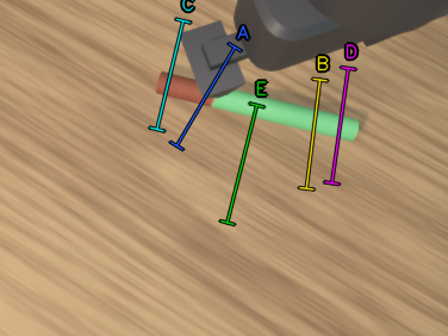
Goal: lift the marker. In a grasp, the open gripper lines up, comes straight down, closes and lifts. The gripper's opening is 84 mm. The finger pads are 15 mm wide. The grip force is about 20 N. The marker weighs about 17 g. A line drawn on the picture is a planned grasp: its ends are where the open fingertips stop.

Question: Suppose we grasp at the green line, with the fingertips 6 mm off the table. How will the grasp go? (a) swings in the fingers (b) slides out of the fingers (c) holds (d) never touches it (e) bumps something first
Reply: e
